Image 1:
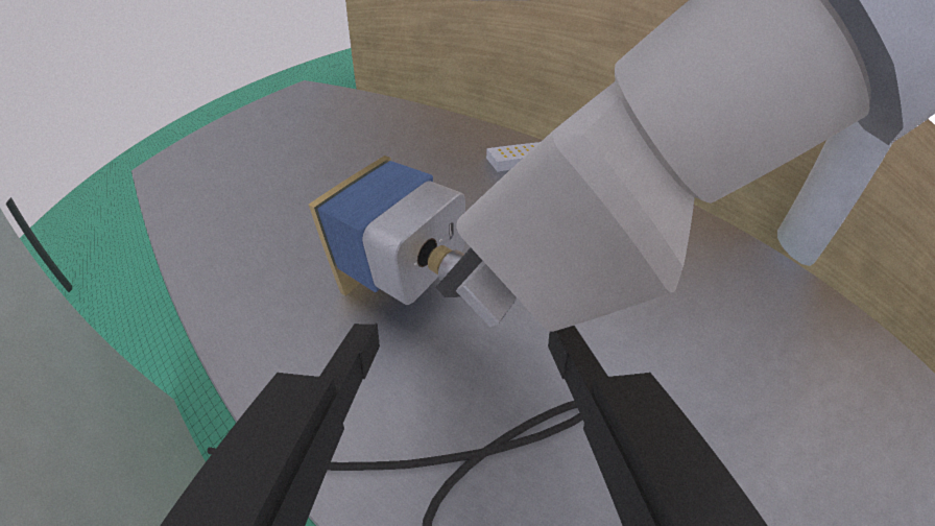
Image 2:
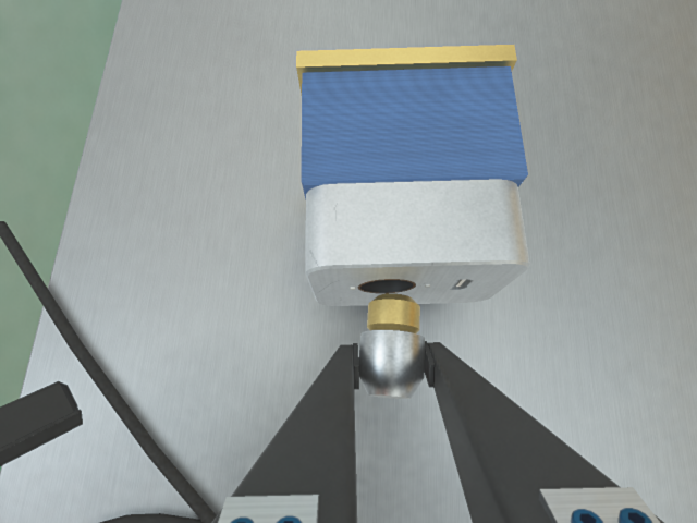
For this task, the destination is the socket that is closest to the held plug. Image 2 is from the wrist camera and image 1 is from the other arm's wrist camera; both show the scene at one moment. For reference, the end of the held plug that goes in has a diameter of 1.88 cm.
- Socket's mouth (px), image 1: (427, 252)
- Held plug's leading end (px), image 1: (434, 256)
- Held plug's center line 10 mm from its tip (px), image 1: (445, 262)
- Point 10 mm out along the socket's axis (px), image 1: (439, 258)
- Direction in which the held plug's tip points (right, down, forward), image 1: [-0.76, -0.44, 0.47]
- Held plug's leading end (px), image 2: (394, 298)
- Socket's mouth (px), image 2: (386, 286)
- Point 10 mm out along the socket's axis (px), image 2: (388, 314)
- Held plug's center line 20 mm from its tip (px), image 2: (391, 353)
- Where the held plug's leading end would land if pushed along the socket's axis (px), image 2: (394, 288)
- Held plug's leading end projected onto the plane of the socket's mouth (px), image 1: (430, 254)
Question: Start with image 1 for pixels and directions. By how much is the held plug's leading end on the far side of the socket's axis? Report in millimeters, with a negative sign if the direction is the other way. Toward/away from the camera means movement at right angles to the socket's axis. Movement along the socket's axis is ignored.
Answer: 4.6
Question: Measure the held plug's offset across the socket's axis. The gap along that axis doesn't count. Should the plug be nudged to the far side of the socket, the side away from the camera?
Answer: No
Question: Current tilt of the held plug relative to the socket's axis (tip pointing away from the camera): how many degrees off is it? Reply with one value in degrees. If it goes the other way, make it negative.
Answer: 5
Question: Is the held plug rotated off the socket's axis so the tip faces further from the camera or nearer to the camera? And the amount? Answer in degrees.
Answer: 5° further
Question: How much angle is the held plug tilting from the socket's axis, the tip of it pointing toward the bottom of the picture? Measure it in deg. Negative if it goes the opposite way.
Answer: -4
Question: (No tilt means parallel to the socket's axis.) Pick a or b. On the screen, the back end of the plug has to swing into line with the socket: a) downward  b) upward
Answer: b
